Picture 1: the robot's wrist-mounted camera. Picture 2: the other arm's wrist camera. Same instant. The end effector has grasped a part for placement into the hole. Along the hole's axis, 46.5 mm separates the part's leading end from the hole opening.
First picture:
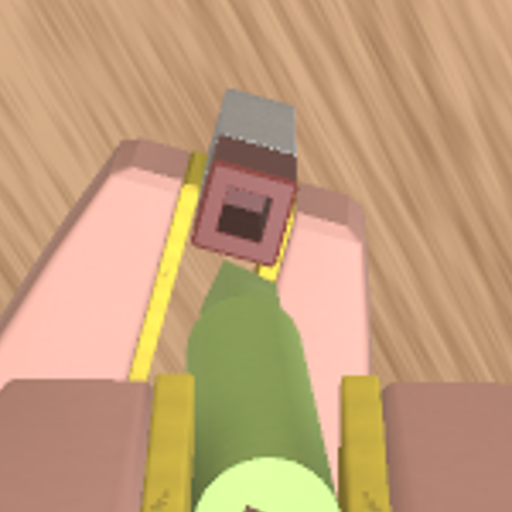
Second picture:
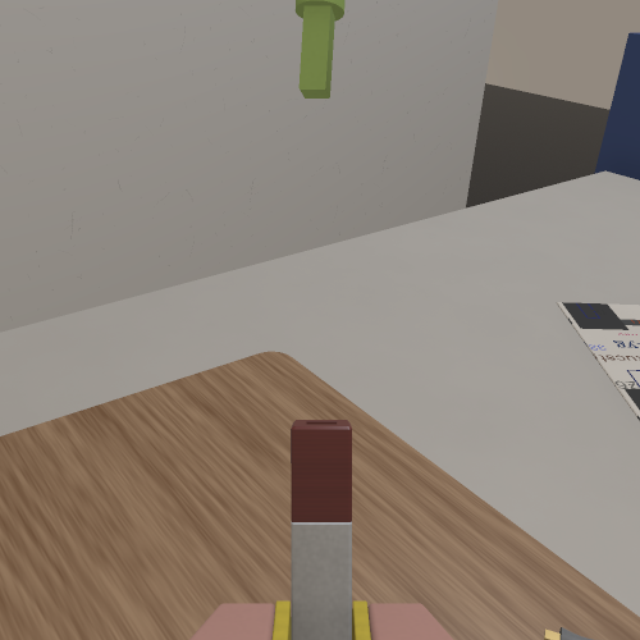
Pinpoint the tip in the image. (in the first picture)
[237, 296]
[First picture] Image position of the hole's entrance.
[244, 214]
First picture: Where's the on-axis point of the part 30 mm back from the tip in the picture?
[259, 471]
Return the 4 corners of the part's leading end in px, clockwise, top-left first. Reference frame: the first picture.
[224, 258], [276, 282], [251, 335], [198, 311]
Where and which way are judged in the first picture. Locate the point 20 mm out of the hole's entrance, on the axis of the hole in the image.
[239, 273]
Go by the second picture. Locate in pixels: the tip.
[314, 93]
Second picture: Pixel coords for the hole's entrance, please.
[321, 422]
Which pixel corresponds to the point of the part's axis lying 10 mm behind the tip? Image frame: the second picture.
[319, 23]
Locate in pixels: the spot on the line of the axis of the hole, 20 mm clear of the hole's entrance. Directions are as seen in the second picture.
[321, 276]
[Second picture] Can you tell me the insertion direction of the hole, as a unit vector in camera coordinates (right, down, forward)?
[0.00, 1.00, 0.02]
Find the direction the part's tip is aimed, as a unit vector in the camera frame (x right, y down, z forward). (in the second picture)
[-0.06, 1.00, 0.02]
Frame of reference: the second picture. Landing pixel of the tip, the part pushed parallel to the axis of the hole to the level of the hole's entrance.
[314, 418]
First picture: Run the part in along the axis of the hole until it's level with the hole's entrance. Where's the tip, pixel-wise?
[249, 155]
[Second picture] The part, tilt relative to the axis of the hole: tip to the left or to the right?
Left
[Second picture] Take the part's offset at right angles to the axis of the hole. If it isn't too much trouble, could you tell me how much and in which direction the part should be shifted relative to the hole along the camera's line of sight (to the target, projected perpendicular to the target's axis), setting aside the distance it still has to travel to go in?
5 mm toward the camera
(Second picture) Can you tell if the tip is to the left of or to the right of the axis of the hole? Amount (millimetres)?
Left, 1 mm
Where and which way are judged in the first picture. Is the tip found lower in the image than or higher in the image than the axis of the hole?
Higher
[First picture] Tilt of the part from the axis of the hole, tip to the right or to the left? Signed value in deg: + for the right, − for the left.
-3.5
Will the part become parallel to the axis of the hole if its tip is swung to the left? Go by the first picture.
No
